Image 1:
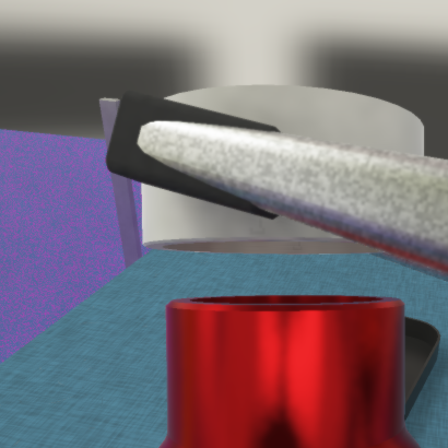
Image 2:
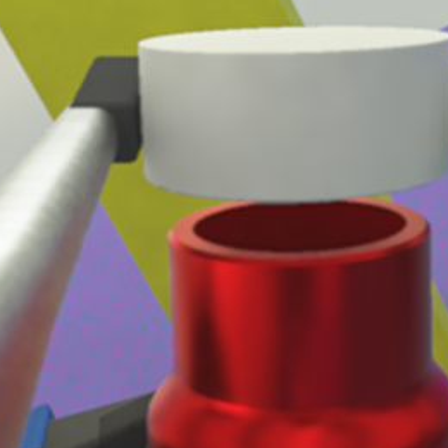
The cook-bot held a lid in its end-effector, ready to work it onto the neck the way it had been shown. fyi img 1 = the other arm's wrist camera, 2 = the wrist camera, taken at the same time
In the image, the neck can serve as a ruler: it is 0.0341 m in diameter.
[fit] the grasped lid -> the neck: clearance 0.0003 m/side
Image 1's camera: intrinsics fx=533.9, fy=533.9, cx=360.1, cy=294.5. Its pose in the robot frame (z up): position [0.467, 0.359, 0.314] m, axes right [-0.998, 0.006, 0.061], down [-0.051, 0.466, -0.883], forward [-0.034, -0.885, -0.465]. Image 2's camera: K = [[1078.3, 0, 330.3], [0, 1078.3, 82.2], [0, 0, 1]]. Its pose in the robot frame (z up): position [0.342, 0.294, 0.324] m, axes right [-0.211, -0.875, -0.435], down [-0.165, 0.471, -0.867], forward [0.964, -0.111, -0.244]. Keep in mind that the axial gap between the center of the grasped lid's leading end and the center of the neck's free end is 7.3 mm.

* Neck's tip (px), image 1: [288, 298]
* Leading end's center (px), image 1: [288, 248]
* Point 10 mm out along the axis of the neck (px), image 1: [288, 230]
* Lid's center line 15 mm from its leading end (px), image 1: [287, 145]
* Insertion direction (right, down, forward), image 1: [0.00, 1.00, 0.04]
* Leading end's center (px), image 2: [299, 167]
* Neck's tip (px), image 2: [300, 223]
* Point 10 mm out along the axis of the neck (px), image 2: [297, 147]
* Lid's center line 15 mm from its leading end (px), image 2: [296, 52]
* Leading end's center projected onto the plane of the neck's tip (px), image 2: [300, 222]
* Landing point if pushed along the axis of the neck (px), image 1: [288, 298]
